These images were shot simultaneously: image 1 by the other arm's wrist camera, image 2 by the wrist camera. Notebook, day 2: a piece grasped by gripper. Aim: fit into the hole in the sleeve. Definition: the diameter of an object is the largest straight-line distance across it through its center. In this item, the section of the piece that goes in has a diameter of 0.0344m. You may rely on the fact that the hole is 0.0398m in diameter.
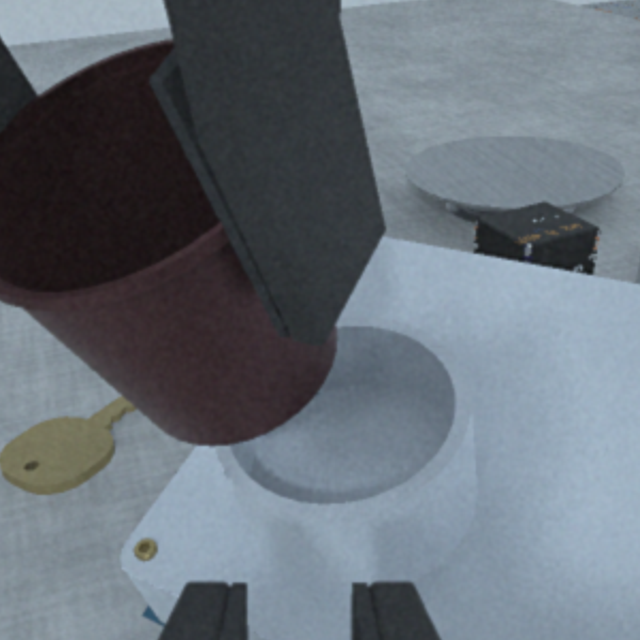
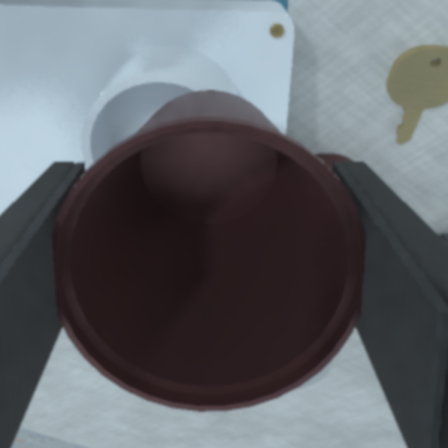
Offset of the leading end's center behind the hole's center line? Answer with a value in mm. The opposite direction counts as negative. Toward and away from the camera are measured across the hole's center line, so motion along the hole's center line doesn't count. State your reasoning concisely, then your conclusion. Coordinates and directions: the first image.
The first image: leading end at (235,355), hole at (338,407)
The second image: leading end at (209,159), hole at (161,149)
Let g be the gap along the axis, d the offset away from the first image's camera, and s the offset to the right in the first image
s ≈ -13.9 mm
In the first image it looks 12.3 mm out along the axis: 0.66 g + 0.75 d + 0.06 s = 12.3
In the second image it looks 11.5 mm across the axis (right is positive): 0.84 d - 0.55 s = 11.5
Solving: g = 14.7 mm, d = 4.6 mm
=> 4.6
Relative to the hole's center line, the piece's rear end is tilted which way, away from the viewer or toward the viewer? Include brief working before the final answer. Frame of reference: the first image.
If it were straight, the piece would be seen about 47° from end-on
It's seen about 43° from end-on
Its rear end leans 47 - 43 = 4° toward the viewer, so its leading end points away from the viewer
=> Toward
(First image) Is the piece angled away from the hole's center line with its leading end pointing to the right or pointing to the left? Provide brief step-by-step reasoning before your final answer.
Leading end at (235,355)
30 mm back along its center line: (158,224)
If it were straight, that would be at (180,204)
The difference has a component of 26.2 px to the left
At about 7.37 px/mm, that's 26.2 / 7.37 = 3.6 mm
Its rear end leans asin(3.6 / 30) = 7° that way, so its leading end points to the right
=> Right
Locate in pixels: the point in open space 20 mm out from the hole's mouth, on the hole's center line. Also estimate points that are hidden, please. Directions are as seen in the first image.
(317,324)
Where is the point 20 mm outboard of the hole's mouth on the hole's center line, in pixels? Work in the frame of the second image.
(150,192)
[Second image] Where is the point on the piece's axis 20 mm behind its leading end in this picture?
(209,200)
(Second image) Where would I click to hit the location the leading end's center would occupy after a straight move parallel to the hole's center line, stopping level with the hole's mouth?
(210,131)
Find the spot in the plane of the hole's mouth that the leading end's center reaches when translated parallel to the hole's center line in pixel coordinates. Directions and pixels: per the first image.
(256,411)
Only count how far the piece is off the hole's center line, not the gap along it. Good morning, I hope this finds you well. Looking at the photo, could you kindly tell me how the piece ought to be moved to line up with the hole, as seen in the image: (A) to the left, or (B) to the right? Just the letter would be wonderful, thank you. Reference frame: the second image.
A
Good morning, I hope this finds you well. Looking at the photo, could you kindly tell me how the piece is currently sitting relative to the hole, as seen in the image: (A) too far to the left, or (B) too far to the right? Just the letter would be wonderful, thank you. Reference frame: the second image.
B
